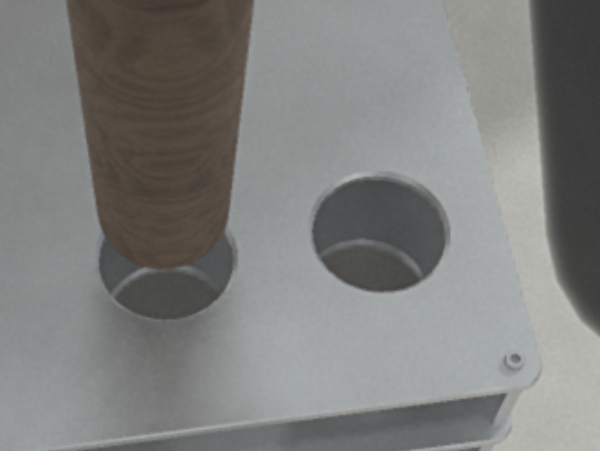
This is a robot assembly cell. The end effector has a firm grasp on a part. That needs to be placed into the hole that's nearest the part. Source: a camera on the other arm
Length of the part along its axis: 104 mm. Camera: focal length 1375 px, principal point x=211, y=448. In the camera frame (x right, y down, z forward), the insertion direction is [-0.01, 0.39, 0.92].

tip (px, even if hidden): x=163, y=209
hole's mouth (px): x=166, y=257
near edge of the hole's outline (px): x=168, y=317
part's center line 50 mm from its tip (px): x=161, y=98
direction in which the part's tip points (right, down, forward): [-0.03, 0.19, 0.98]
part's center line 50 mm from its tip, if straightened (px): x=156, y=41
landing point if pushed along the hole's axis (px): x=164, y=246

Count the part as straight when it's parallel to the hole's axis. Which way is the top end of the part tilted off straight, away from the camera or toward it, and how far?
Toward the camera, 12.0 degrees

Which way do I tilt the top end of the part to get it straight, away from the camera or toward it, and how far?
Away from the camera, 12.0 degrees

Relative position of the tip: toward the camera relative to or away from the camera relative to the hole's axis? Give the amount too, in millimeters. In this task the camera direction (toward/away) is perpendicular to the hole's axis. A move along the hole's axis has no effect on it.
away, 2.7 mm

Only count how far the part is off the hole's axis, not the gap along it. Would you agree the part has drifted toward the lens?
No

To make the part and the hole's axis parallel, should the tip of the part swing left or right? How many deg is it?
right, 0.6°
